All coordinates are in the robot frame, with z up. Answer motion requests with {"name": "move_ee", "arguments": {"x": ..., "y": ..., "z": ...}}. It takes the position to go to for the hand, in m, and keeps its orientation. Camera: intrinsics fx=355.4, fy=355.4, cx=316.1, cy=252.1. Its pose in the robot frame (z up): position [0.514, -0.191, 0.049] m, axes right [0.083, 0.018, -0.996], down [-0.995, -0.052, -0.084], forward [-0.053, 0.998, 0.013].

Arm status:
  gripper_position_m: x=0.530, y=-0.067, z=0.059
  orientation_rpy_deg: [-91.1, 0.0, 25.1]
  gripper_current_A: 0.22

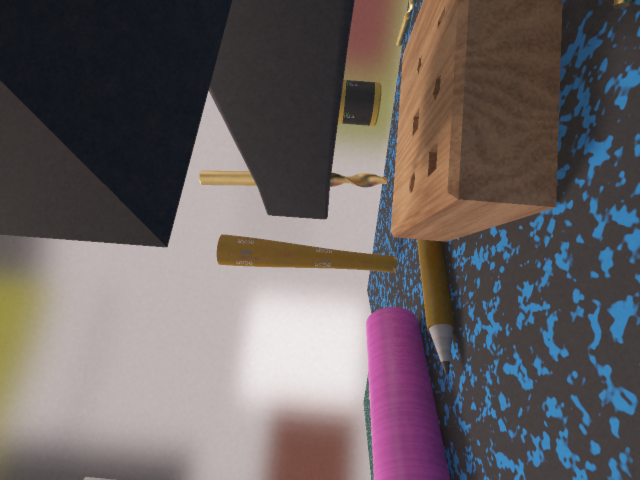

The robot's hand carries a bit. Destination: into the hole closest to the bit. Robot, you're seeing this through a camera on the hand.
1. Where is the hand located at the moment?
x=0.530, y=-0.067, z=0.059
